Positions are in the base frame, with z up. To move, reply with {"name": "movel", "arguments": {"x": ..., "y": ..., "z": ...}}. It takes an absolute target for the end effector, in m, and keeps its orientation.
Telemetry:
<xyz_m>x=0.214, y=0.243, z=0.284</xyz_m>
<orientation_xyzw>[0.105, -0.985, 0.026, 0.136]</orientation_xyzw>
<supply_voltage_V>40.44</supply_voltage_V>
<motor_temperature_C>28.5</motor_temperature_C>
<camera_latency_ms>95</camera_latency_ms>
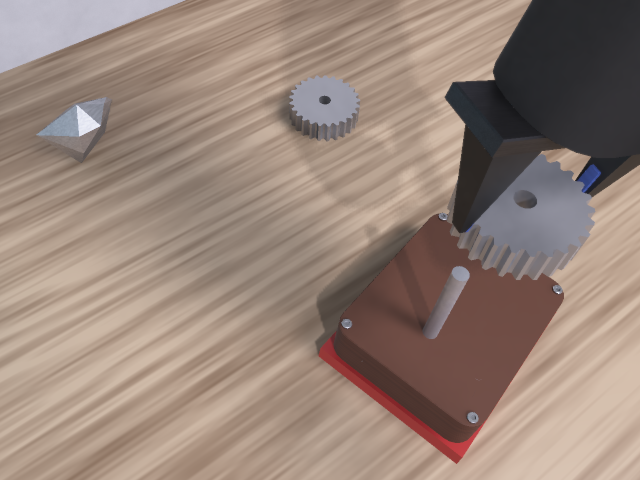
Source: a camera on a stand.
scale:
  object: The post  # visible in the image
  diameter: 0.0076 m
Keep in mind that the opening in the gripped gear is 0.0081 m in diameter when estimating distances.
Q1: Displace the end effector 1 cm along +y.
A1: {"name": "movel", "arguments": {"x": 0.214, "y": 0.253, "z": 0.284}}
